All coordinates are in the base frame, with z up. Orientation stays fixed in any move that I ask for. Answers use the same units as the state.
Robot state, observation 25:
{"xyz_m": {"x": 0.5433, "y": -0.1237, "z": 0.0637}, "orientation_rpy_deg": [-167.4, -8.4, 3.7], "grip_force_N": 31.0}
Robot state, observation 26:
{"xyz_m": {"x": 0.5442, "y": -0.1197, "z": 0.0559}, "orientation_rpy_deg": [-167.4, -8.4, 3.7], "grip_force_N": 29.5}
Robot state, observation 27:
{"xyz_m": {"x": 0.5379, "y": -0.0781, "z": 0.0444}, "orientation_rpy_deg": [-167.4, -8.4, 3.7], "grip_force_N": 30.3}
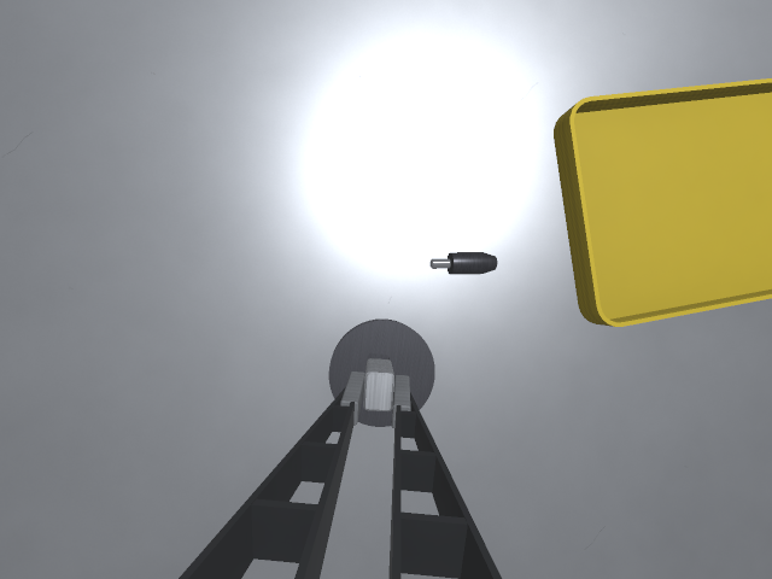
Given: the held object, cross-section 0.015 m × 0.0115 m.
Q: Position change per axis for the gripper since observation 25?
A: {"x": -0.0054, "y": 0.0456, "z": -0.0193}
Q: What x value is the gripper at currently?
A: 0.5379
